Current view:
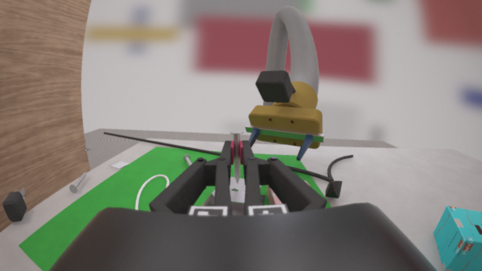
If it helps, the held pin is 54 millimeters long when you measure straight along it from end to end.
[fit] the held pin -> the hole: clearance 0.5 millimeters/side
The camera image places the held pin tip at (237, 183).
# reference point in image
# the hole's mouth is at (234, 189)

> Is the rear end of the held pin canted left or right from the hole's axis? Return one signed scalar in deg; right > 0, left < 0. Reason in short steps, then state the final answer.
Tip at (237, 183)
50 mm back along its center line: (236, 136)
If it were straight, that would be at (239, 135)
The difference has a component of 2.8 px left
At about 1.08 px/mm, that's 2.8 / 1.08 = 2.6 mm
Its rear end leans asin(2.6 / 50) = 3° that way, so its tip points right
Answer: -3

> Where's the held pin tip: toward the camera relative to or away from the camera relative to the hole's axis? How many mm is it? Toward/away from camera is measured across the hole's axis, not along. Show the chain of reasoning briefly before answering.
Tip at (237, 183), hole at (234, 189)
Gap along the axis ≈ 5.0 mm
Pushed straight in, it lands at (237, 187)
Its miss has a component of 2.0 px away from the camera
Scale that way ≈ 0.48 px/mm
Offset = 2.0 / 0.48 = 4.2 mm
Answer: Away, 4.2 mm
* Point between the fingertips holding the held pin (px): (236, 148)
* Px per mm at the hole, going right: 1.0
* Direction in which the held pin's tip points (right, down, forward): [0.01, 0.97, 0.26]
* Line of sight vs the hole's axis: 60 deg
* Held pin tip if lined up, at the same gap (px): (235, 185)
